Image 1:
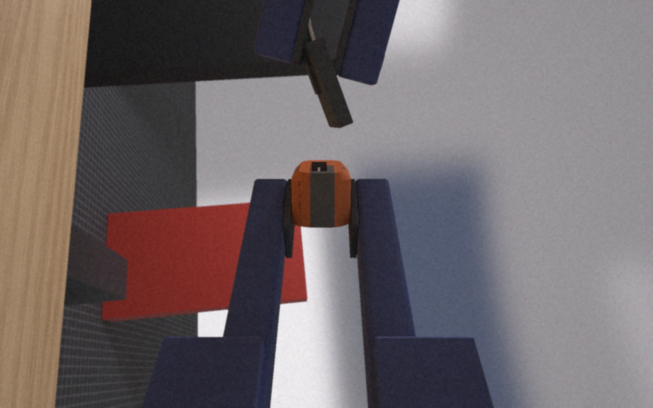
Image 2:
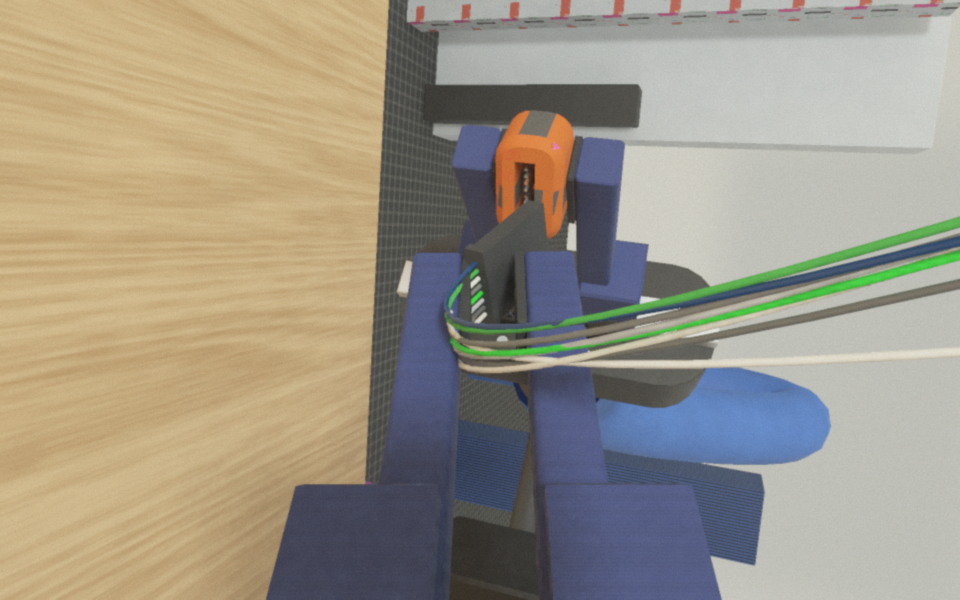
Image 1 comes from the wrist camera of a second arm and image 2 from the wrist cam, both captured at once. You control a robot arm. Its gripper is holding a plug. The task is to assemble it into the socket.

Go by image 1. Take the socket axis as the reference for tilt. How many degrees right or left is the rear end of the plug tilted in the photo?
21° left.
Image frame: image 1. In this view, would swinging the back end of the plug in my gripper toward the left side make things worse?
Yes
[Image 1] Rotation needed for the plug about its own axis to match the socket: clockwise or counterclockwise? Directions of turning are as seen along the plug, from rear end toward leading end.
Clockwise
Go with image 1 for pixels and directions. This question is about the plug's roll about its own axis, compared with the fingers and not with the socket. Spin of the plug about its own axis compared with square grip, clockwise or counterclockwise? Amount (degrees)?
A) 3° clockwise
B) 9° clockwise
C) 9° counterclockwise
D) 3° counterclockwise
C
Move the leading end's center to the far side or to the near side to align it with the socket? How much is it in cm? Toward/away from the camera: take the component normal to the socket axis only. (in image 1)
Far side, 0.2 cm
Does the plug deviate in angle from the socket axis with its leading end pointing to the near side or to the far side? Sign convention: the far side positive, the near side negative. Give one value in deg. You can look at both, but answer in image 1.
0
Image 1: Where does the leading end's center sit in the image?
(340, 125)
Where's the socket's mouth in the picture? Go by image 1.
(318, 166)
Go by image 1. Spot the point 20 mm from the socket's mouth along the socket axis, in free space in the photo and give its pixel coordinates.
(318, 102)
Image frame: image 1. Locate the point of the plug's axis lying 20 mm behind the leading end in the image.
(317, 62)
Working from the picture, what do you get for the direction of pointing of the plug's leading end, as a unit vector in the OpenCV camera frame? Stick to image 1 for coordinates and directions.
[0.36, 0.91, 0.22]
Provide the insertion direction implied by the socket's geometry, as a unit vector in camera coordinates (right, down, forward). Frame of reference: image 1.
[0.00, 0.97, 0.24]
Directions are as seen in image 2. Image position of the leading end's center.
(540, 235)
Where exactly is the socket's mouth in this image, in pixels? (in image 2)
(524, 196)
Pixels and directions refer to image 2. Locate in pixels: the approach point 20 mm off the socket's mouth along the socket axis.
(506, 240)
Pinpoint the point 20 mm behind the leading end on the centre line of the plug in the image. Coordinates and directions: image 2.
(493, 277)
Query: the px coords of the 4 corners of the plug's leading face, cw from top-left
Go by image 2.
(528, 199), (544, 202), (551, 269), (536, 265)
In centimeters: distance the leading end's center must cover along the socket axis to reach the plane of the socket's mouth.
1.3 cm
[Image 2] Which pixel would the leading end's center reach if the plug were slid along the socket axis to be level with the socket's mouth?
(550, 207)
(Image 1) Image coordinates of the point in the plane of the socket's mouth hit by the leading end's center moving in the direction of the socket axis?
(340, 167)
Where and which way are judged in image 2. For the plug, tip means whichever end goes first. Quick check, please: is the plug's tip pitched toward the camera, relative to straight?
Yes
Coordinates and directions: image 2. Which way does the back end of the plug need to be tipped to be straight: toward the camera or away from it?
The back end needs to be tipped toward the camera.
